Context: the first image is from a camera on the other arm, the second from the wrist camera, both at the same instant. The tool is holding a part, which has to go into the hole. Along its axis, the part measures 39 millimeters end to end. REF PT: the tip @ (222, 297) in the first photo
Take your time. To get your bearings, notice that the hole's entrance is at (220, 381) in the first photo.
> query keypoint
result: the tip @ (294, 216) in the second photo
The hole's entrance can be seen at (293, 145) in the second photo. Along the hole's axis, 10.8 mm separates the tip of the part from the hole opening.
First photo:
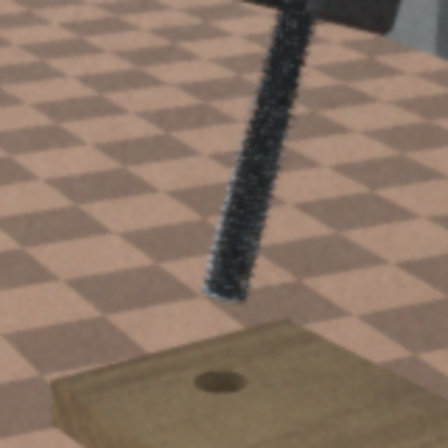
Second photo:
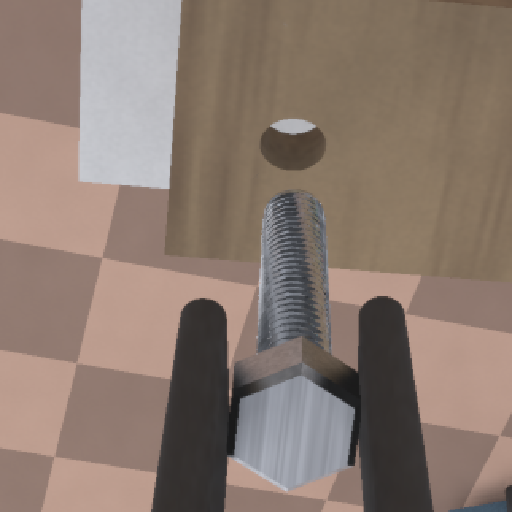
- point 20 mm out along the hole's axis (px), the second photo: (291, 283)
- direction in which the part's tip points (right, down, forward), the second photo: [-0.03, -0.38, 0.93]
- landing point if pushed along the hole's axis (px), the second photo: (295, 145)
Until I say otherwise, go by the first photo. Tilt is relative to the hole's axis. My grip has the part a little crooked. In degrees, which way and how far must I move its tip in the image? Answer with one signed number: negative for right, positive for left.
-14°
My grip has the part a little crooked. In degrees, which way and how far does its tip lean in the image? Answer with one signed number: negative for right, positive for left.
14°
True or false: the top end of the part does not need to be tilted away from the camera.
True
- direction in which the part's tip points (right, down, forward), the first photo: [-0.23, 0.93, 0.28]
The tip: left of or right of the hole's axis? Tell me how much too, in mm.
right, 0.1 mm
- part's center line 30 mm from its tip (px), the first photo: (291, 37)
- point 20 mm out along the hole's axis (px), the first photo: (222, 220)
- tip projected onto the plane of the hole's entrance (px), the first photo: (221, 382)
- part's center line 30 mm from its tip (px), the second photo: (294, 369)
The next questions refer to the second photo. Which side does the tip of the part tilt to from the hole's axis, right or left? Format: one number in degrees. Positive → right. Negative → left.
0
